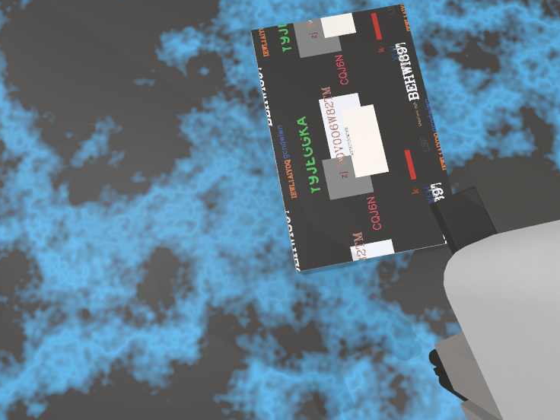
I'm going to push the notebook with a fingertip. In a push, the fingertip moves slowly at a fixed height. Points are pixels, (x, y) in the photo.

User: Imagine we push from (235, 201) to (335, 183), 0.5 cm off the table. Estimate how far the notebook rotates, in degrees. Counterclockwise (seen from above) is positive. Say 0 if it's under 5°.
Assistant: 18
